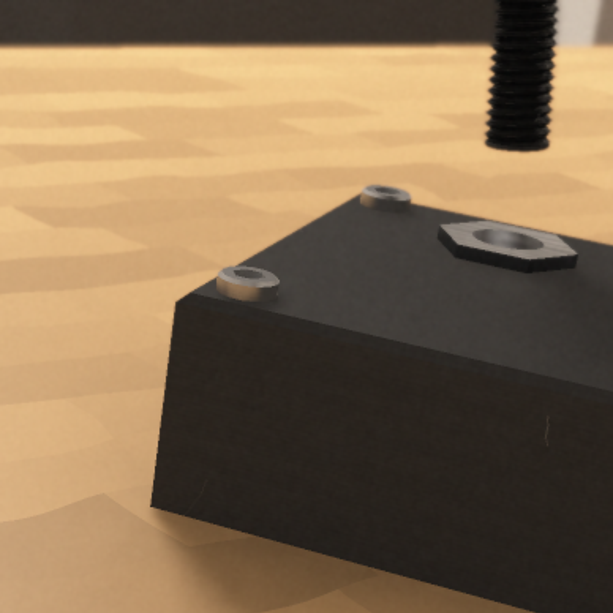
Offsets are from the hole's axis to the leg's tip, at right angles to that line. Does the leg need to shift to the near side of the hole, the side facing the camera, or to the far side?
near
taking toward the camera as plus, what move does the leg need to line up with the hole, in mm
+6 mm
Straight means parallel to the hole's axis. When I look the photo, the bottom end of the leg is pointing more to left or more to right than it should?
right
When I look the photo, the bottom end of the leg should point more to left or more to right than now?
left
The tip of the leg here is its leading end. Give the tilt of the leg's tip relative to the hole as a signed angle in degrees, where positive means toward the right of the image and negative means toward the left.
+6.1°
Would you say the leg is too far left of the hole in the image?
Yes
